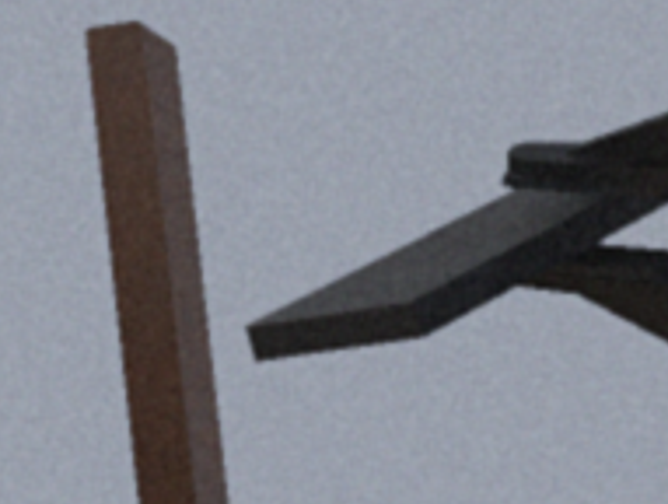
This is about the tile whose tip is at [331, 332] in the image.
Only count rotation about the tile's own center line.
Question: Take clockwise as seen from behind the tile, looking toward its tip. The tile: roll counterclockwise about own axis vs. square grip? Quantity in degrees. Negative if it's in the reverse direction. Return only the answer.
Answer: -19
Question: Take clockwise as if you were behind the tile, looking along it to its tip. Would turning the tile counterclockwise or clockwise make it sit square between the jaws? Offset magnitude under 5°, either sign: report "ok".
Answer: counterclockwise
